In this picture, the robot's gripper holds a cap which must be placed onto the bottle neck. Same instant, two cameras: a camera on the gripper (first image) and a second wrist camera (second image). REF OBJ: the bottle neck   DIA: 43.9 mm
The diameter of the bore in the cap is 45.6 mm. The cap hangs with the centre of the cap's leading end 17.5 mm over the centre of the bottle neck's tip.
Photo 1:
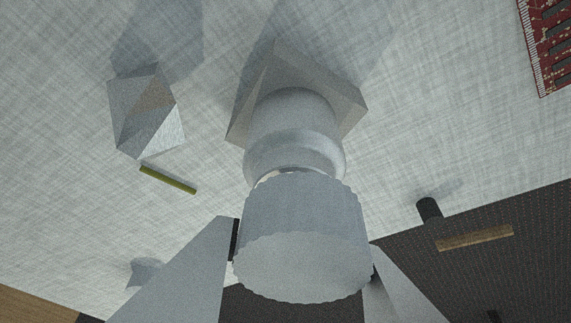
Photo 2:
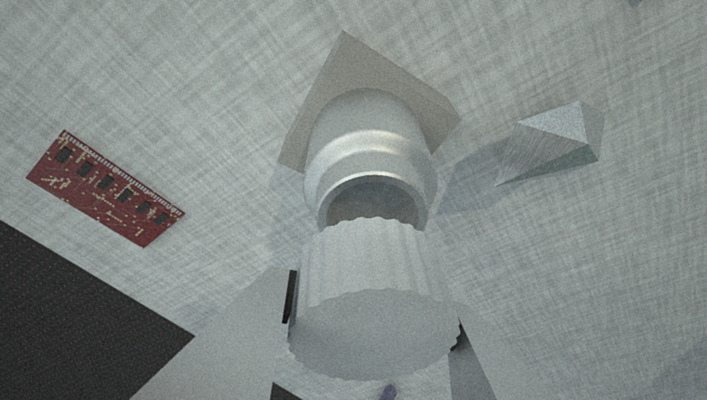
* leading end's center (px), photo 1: [301, 214]
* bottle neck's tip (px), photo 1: [294, 197]
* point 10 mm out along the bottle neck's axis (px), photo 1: [295, 213]
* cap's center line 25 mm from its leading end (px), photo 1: [301, 266]
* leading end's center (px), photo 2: [366, 270]
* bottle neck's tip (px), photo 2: [372, 220]
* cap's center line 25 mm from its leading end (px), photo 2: [373, 334]
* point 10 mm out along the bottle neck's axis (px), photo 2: [373, 238]
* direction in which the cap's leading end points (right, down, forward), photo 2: [-0.05, -0.62, 0.79]
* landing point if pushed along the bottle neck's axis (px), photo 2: [364, 236]
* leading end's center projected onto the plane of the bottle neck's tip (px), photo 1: [300, 185]
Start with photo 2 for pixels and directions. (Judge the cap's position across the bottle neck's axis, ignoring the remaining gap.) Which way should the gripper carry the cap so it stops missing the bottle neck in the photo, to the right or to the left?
It should carry it to the right.
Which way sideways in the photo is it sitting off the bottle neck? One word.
left
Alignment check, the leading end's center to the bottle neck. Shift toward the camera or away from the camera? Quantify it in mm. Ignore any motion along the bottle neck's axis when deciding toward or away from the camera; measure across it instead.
toward, 8 mm
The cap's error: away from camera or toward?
Away from the camera.
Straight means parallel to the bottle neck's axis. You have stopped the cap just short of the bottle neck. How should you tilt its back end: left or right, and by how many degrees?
Left, 2.1°
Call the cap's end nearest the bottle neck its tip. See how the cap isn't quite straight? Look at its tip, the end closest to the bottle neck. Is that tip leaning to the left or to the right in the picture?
Left
